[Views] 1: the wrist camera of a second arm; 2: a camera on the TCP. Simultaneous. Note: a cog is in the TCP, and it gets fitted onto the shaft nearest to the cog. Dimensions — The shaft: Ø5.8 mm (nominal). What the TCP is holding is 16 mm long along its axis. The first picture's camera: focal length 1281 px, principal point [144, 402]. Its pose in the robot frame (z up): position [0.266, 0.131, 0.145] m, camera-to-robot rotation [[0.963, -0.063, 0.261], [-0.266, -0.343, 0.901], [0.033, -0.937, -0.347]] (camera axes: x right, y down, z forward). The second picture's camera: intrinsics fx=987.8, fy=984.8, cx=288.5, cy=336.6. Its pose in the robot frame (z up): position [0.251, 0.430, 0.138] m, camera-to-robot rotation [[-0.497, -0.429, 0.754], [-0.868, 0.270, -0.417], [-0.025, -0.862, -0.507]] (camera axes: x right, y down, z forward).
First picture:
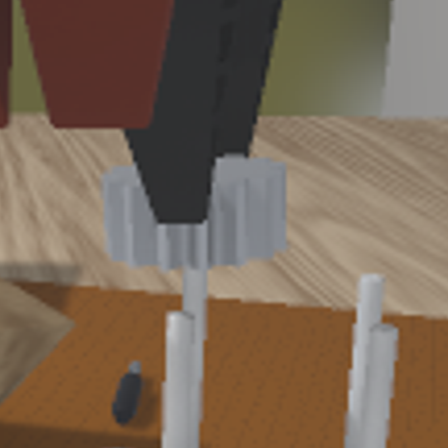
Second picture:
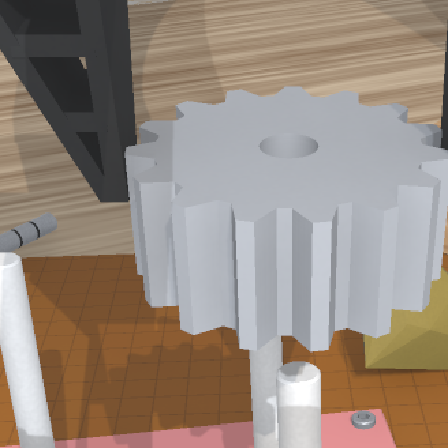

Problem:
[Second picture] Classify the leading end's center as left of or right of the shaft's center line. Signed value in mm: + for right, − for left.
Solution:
-1
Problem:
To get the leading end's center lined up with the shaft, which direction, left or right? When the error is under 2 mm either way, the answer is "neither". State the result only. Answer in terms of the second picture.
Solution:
neither
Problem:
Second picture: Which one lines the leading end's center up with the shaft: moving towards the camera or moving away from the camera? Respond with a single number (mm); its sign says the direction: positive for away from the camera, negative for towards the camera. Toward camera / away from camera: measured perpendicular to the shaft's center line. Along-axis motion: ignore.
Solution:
-2
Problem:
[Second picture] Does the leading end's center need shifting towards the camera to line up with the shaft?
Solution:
yes
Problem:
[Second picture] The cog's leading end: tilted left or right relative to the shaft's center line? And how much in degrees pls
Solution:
1 degree left
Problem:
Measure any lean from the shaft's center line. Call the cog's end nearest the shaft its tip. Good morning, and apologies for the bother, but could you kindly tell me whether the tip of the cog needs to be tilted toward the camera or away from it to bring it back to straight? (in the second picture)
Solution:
Toward
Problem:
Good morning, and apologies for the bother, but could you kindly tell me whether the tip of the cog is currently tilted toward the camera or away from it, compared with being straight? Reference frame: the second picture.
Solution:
Away
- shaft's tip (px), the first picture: [181, 314]
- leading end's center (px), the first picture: [196, 247]
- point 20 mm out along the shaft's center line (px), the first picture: [185, 220]
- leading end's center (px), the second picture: [288, 264]
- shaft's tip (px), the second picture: [298, 371]
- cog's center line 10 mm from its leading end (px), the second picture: [288, 191]
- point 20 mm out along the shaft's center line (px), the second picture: [294, 230]
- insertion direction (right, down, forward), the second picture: [0.02, 0.86, 0.51]
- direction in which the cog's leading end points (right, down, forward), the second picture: [0.00, 0.82, 0.58]
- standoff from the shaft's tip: 14 mm
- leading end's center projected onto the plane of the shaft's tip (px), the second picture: [291, 362]
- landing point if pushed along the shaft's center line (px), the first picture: [193, 314]
